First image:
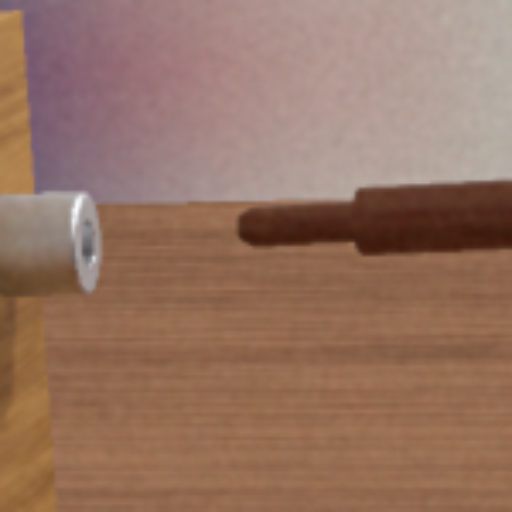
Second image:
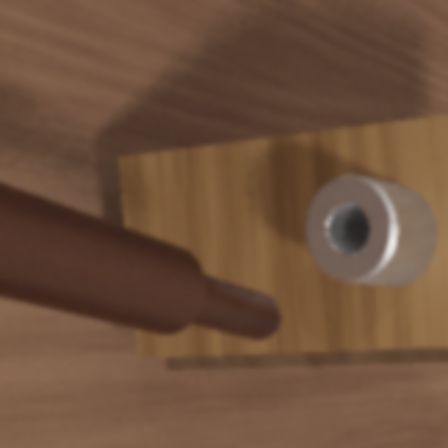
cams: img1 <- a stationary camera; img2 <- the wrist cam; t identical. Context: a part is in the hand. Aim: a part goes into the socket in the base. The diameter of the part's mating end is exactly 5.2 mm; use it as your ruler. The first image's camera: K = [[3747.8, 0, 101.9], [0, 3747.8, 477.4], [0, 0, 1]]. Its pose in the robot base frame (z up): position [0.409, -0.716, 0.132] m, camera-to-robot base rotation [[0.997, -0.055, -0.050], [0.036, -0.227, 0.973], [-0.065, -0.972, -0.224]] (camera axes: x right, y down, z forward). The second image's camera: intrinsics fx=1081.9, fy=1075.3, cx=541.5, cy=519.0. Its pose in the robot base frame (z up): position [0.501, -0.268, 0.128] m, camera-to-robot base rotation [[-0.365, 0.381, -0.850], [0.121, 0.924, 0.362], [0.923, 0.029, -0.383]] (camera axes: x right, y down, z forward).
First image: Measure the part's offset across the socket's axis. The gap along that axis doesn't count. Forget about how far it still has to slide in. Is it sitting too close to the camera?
No

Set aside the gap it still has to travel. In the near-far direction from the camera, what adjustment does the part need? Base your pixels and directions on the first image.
Move it nearer the camera.

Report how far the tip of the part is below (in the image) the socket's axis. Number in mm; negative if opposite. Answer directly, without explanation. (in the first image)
-1.6

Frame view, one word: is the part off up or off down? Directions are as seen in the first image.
up

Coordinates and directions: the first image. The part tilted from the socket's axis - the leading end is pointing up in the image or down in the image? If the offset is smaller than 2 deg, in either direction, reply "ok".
ok

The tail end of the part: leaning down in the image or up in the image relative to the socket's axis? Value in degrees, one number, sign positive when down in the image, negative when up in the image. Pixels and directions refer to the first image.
-1

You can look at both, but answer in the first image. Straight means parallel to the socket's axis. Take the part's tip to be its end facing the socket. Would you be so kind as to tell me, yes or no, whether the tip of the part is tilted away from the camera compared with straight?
Yes

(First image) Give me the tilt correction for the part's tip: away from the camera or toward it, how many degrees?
Toward the camera, 10°
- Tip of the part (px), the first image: (242, 227)
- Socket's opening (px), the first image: (88, 244)
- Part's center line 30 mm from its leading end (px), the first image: (467, 216)
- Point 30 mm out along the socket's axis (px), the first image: (324, 239)
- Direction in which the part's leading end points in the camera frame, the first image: [-0.90, 0.02, 0.43]
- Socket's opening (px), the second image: (348, 229)
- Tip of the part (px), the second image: (267, 319)
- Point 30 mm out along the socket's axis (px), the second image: (177, 205)
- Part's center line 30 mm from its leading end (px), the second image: (57, 257)
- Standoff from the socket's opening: 17.2 mm
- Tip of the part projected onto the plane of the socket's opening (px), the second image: (353, 319)
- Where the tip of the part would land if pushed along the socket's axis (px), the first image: (110, 230)
